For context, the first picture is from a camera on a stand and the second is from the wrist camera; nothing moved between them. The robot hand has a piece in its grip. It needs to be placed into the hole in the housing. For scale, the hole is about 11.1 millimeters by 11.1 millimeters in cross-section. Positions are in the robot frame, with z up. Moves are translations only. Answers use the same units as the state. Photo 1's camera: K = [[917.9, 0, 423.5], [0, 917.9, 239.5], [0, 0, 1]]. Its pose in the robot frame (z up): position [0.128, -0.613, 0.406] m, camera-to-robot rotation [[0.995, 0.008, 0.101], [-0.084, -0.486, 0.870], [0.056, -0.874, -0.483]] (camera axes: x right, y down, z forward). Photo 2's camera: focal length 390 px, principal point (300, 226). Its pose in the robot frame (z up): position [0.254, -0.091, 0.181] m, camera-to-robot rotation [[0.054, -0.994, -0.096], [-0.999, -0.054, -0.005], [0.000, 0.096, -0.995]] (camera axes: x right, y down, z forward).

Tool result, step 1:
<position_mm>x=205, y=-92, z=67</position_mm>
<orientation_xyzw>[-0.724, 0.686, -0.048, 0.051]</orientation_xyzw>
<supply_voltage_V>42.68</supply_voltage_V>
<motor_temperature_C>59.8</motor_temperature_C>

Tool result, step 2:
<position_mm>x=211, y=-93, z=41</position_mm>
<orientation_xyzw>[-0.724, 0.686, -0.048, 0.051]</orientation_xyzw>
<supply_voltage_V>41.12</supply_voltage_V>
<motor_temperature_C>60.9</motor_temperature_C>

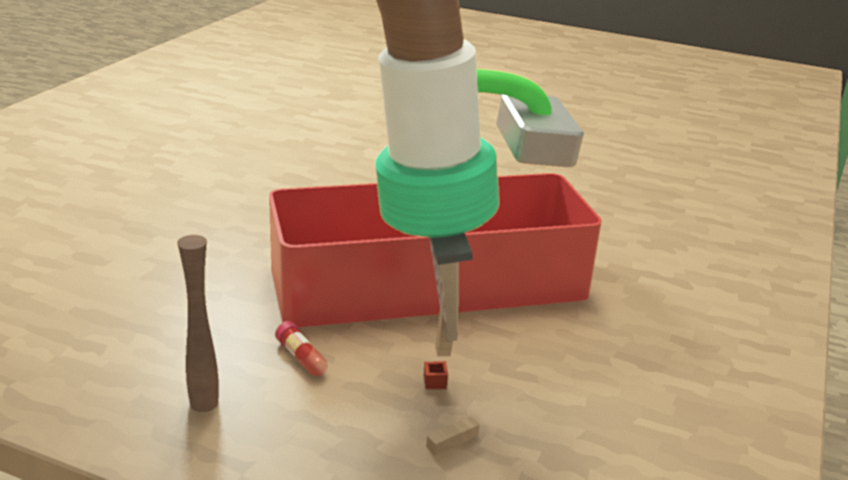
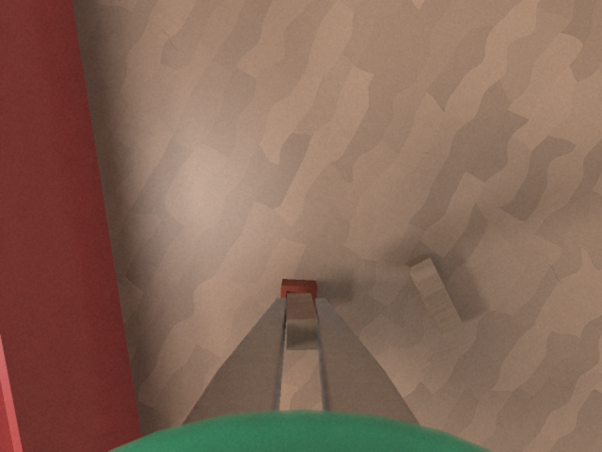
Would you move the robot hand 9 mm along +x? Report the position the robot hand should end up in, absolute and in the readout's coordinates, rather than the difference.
x=220, y=-93, z=41
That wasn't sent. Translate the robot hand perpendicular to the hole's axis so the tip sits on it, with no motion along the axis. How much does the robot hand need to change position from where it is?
x=-4, y=0, z=0
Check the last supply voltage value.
41.12 V
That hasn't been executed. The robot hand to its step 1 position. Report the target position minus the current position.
x=-6, y=1, z=26
